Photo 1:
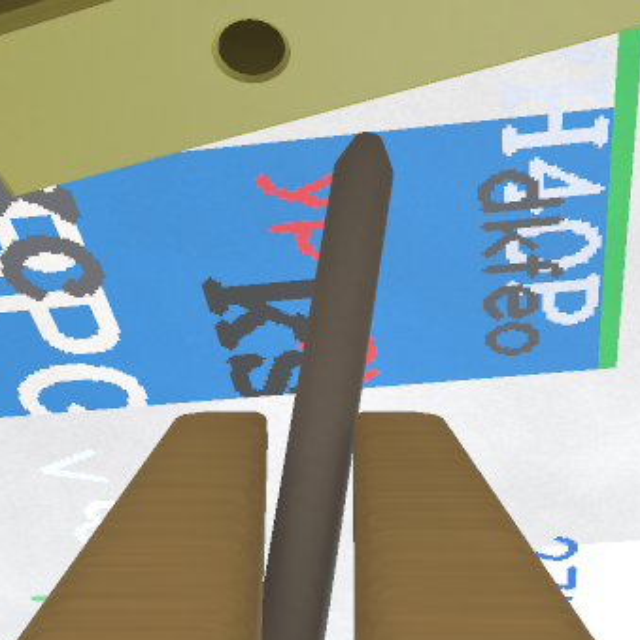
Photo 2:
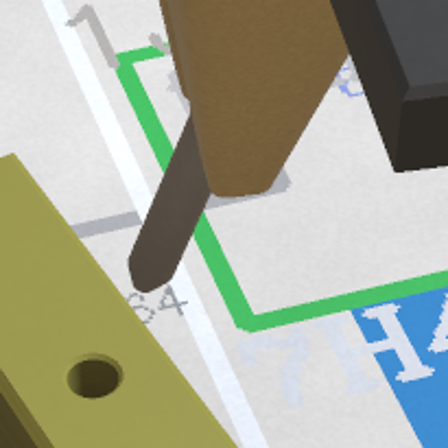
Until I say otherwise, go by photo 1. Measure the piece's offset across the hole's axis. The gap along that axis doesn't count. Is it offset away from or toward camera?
Away
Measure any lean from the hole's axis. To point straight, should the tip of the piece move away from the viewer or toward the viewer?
away
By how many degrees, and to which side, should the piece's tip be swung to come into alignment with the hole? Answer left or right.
8 degrees, left
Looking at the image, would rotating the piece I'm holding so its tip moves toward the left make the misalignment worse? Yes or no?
No
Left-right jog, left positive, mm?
9.2 mm
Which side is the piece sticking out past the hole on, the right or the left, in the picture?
right
